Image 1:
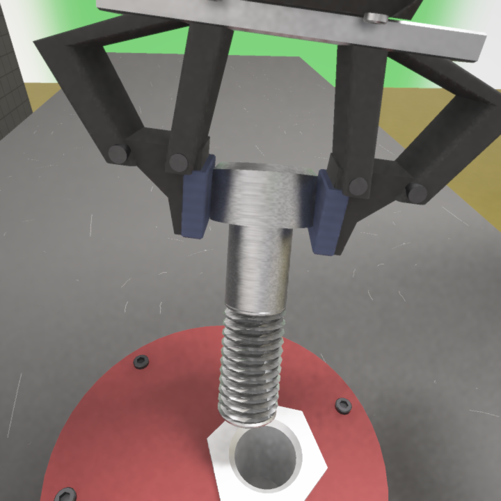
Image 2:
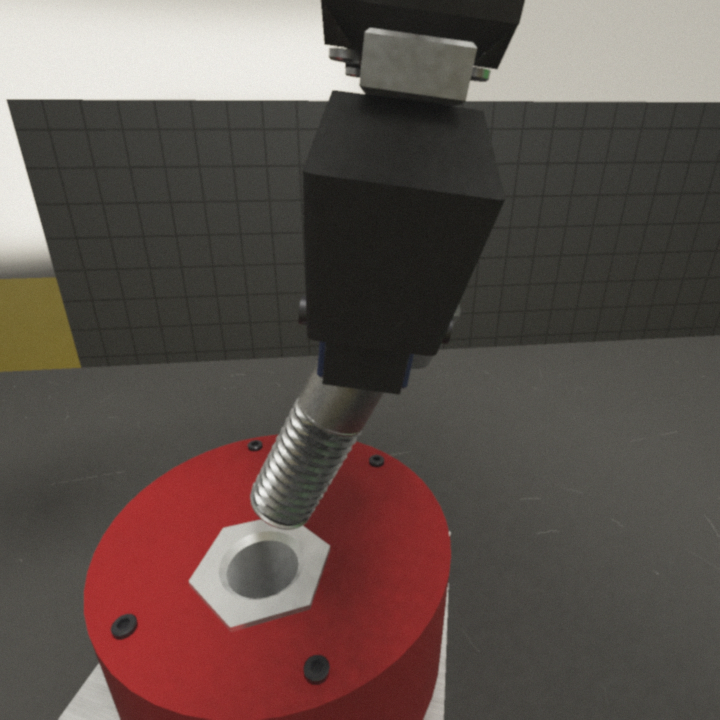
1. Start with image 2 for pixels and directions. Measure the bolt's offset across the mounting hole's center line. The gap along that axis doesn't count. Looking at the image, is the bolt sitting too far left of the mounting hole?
No
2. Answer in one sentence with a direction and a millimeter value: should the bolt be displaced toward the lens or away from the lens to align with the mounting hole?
It should be displaced 5.4 mm toward the lens.
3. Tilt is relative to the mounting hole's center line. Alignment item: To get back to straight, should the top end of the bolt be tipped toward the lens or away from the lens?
The top end should be tipped 9° away from the lens.
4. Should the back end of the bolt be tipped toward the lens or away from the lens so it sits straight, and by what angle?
Away from the lens, 9°
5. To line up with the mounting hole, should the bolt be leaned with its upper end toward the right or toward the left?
Its upper end should be leaned toward the left.
